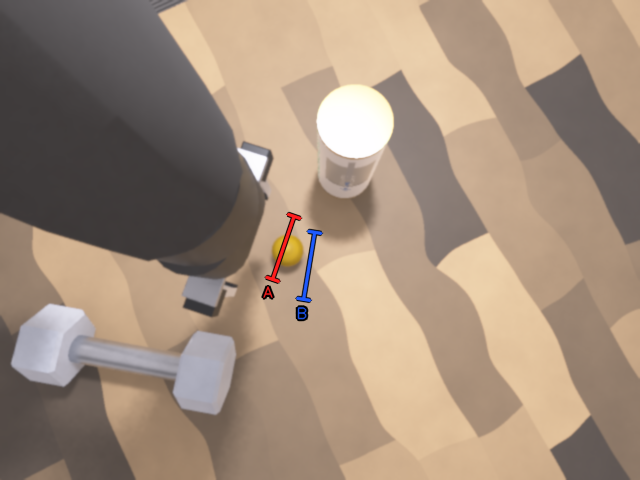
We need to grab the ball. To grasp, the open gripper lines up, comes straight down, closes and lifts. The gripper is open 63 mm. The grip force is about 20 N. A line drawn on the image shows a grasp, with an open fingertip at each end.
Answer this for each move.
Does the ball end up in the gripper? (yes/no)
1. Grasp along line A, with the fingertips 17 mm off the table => yes
